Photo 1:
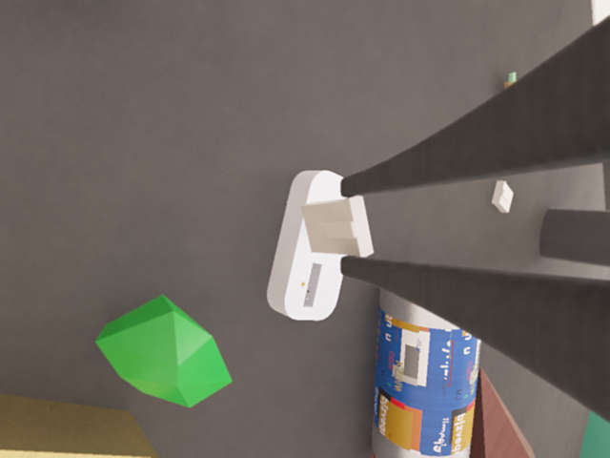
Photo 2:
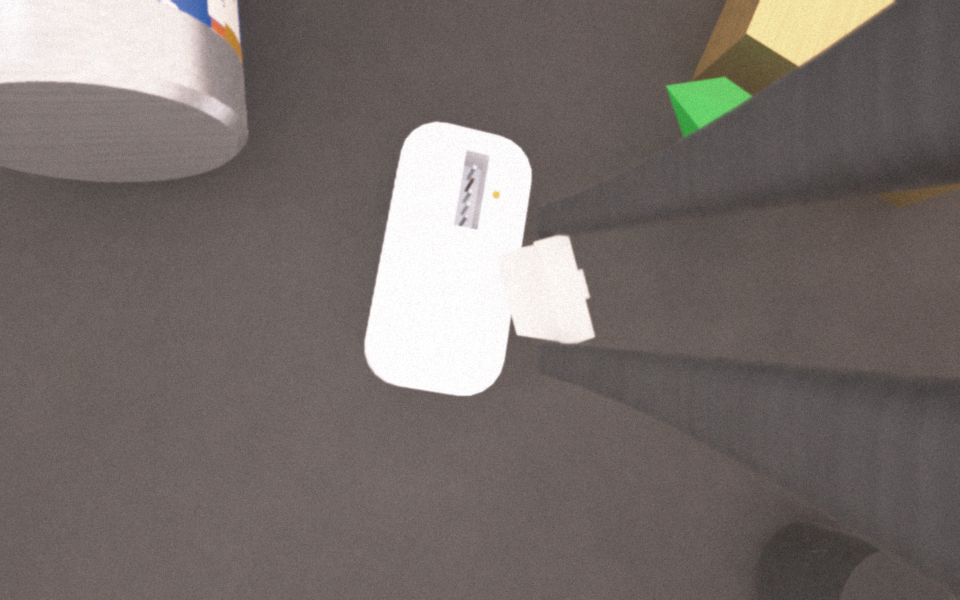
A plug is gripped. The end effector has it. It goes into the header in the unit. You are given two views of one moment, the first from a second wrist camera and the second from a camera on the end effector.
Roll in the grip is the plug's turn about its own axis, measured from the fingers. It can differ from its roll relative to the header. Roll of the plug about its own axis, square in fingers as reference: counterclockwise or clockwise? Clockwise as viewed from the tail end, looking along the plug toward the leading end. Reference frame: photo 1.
Counterclockwise
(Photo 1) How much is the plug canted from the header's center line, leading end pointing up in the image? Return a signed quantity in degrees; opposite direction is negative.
-6
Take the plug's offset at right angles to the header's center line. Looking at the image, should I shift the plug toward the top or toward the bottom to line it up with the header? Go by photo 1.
Shift it toward the bottom of the image.
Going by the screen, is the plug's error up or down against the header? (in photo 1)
The error is up on the screen.
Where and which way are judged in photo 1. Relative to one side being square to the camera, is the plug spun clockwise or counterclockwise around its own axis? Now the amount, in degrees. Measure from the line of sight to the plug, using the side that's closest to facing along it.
Counterclockwise, 15°
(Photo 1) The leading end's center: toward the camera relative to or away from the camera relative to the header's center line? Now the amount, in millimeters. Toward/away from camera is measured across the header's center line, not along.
Toward, 13.8 mm
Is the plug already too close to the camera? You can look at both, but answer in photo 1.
Yes
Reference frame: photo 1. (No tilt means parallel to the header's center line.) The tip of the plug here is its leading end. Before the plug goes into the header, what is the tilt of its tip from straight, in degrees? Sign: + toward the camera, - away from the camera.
-6°
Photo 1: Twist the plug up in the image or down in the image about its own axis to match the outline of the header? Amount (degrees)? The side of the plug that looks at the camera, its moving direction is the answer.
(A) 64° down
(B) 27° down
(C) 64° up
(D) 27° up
D
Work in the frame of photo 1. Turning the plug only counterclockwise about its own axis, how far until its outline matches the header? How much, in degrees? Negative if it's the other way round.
-27
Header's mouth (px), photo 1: [312, 285]
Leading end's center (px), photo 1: [311, 227]
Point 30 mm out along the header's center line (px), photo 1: [372, 305]
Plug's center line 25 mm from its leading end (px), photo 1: [360, 226]
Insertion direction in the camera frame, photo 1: [-0.68, -0.13, 0.72]
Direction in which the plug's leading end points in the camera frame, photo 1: [-0.62, 0.00, 0.78]
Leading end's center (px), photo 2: [517, 291]
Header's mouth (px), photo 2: [472, 189]
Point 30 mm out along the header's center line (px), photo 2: [504, 140]
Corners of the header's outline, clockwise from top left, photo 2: [466, 149], [490, 155], [478, 230], [453, 225]
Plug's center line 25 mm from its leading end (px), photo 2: [565, 289]
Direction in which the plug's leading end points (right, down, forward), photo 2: [-0.29, 0.00, 0.96]
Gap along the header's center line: 4.8 mm
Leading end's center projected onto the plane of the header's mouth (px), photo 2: [511, 294]
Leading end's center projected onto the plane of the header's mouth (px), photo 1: [302, 225]
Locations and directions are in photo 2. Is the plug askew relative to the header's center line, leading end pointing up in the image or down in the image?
Up
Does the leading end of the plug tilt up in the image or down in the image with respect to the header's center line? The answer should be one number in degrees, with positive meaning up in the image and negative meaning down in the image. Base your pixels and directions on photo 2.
7
